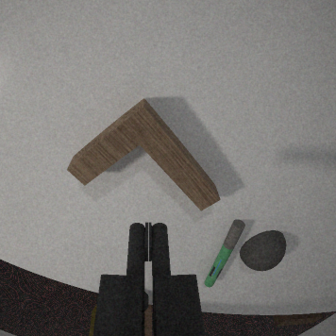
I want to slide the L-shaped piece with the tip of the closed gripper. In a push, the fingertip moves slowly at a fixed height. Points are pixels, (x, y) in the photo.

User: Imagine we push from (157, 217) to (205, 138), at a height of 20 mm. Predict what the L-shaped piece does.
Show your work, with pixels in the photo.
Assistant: In the photo, it goes mostly up.
The center of mass is at (149, 156).
The push's line passes right of the center of mass.
Pushing up, right of the center of mass, turns it counterclockwise.
Answer: It slides, and turns counterclockwise by about 45° (seen from above).
